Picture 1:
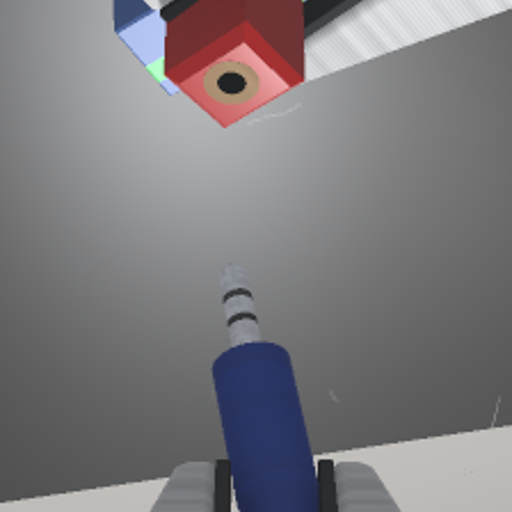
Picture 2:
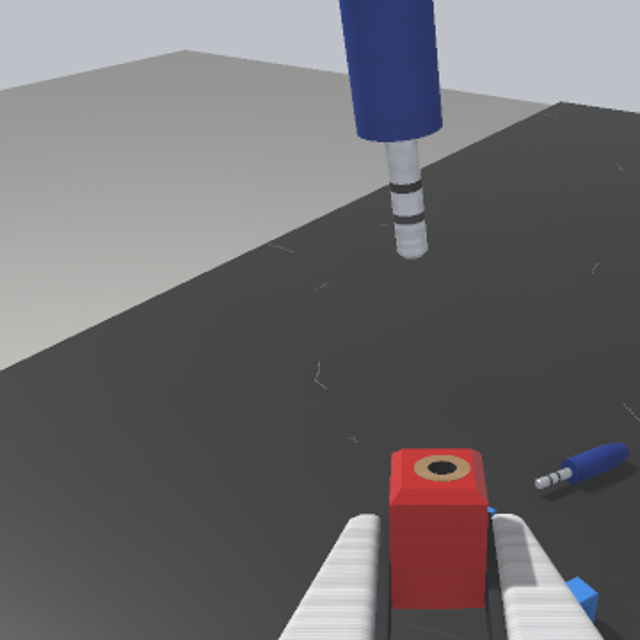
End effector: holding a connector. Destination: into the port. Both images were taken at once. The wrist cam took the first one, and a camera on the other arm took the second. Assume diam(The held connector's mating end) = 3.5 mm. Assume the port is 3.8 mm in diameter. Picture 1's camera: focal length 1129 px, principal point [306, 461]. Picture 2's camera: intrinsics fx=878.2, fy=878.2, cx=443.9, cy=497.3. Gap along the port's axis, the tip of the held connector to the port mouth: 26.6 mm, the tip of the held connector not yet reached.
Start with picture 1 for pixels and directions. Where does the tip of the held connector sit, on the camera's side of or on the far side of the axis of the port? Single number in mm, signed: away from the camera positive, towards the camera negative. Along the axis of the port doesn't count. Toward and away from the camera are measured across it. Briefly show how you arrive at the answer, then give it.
Picture 1: tip at [231, 270], port at [231, 83]
Picture 2: tip at [413, 254], port at [442, 467]
Let g be the gap along the axis, d the offset away from picture 1's camera, and s the offset to the right in picture 1
s ≈ 0.2 mm
In picture 1 it looks 21.5 mm out along the axis: 0.69 g + 0.73 d = 21.5
In picture 2 it looks -3.6 mm across the axis (right is positive): -0.78 d - 0.63 s = -3.6
Solving: g = 26.4 mm, d = 4.5 mm
Answer: 4.5

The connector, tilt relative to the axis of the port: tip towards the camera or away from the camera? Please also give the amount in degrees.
Away, 1 degree

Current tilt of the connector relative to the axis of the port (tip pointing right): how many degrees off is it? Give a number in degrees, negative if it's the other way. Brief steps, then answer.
Tip at [231, 270]
30 mm back along its center line: [276, 486]
If it were straight, that would be at [229, 491]
The difference has a component of 46.5 px right
At about 9.21 px/mm, that's 46.5 / 9.21 = 5.0 mm
Its rear end leans asin(5.0 / 30) = 10° that way, so its tip points left
Answer: -10

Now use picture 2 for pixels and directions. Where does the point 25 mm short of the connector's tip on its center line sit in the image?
[387, 12]

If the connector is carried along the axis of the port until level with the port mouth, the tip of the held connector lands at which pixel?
[414, 458]

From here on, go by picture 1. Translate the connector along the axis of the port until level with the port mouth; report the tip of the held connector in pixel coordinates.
[233, 108]

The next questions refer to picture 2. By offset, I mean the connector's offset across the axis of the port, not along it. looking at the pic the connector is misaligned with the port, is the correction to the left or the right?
to the right

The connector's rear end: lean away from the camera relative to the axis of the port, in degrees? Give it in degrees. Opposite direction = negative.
-8
